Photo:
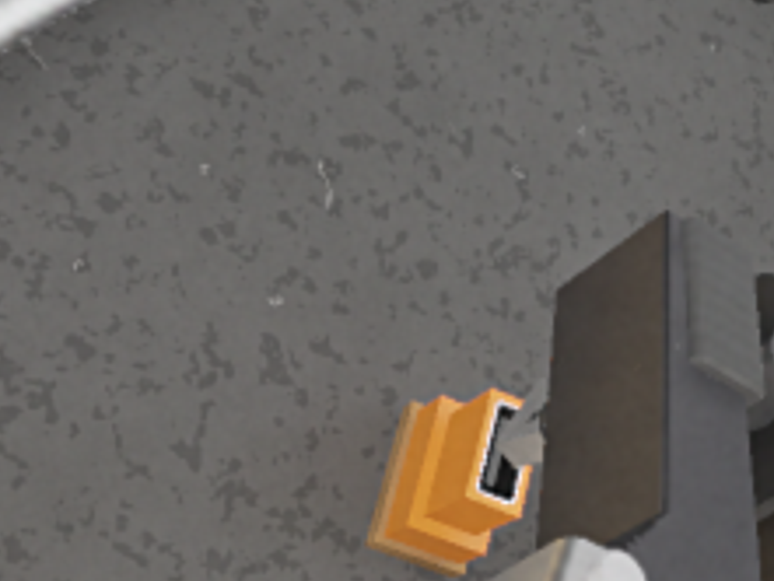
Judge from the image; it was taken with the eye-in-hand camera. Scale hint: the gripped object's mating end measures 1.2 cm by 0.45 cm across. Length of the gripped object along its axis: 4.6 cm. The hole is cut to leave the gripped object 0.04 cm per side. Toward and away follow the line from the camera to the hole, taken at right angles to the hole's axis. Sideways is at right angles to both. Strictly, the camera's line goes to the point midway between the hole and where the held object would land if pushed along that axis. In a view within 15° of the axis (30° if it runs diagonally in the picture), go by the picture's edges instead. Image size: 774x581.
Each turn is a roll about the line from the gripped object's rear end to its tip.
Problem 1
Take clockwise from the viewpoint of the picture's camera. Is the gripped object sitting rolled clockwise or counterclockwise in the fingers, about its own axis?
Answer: clockwise
